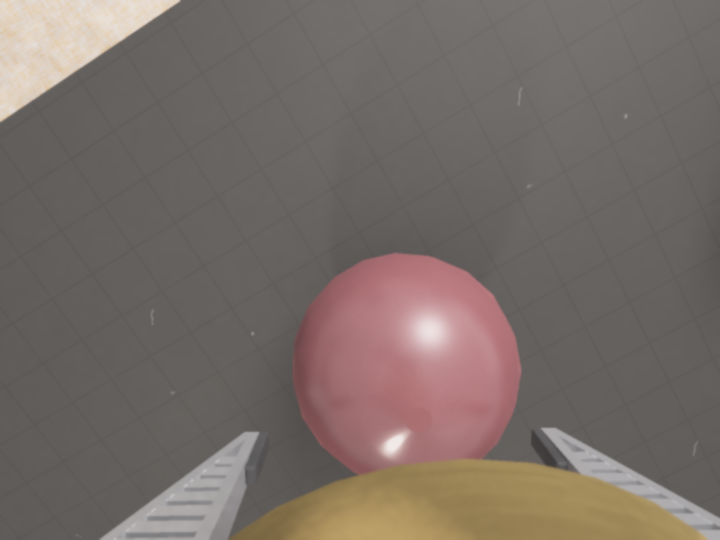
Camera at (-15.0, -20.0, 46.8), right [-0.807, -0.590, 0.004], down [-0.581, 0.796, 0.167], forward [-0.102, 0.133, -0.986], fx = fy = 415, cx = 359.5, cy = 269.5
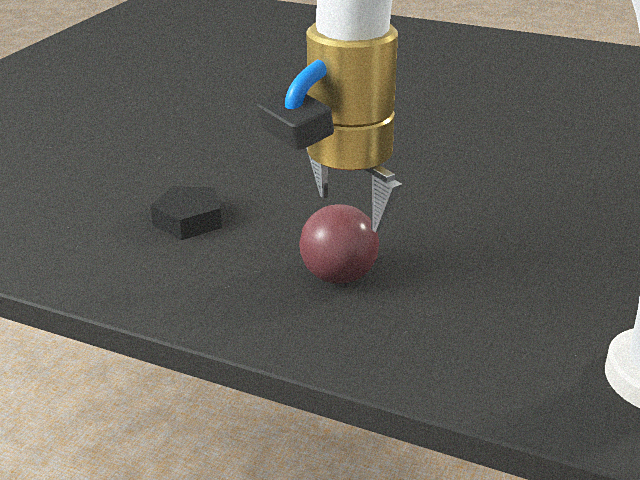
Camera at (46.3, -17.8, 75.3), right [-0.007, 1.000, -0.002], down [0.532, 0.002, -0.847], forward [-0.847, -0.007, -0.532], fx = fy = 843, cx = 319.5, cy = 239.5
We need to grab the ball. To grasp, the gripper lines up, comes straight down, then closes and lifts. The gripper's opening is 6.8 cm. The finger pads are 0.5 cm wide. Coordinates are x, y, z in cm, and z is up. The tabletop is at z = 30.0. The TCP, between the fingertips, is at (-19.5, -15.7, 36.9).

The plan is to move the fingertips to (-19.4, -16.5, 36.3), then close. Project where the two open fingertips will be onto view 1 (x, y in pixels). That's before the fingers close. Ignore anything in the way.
(287, 402) and (539, 399)

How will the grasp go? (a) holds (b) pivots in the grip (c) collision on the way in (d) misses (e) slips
e

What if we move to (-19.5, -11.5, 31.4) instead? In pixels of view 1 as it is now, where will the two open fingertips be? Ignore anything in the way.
(240, 438) and (408, 435)

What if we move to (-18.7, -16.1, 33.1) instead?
(279, 357) and (475, 354)

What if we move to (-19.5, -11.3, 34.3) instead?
(212, 492) and (415, 489)

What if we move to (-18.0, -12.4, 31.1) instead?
(223, 397) and (391, 395)

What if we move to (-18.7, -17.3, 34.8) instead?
(290, 345) and (513, 342)

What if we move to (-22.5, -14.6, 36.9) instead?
(337, 527) and (588, 524)

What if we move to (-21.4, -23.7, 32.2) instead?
(469, 222) and (663, 220)
